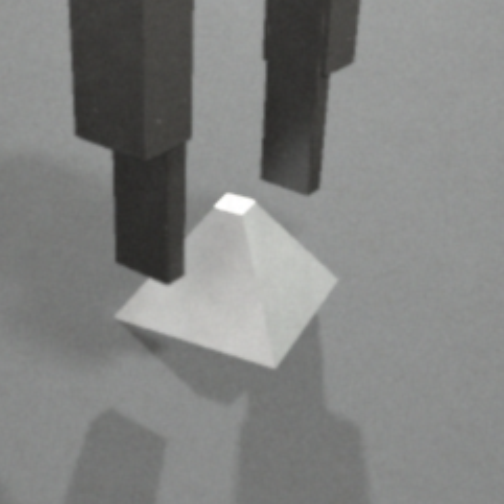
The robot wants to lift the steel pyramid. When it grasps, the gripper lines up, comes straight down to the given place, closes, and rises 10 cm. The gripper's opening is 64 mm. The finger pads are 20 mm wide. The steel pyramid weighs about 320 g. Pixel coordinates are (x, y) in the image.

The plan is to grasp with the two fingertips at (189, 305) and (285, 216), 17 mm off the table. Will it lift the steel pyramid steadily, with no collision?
No
